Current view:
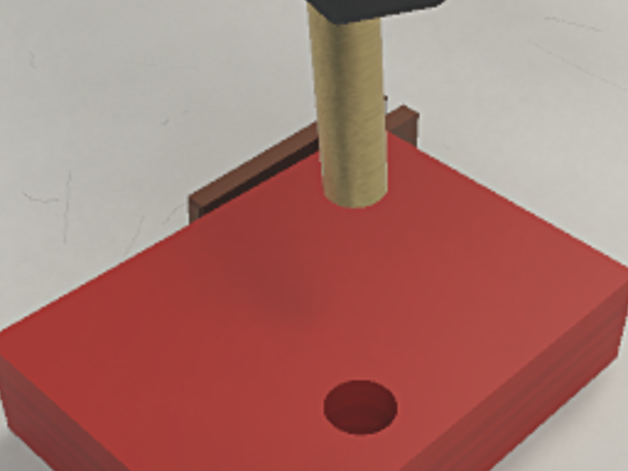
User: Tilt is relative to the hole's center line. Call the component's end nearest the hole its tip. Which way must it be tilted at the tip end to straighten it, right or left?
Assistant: left

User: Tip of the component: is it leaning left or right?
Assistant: Right.

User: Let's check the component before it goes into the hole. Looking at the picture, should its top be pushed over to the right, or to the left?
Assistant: Right

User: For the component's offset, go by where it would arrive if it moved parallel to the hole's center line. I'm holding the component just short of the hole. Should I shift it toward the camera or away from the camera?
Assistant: I should shift it toward the camera.

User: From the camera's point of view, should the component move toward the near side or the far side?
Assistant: Toward the near side.

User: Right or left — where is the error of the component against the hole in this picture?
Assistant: Left

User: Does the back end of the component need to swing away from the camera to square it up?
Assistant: Yes

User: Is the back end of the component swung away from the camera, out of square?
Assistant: No

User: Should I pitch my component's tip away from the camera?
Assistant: No.
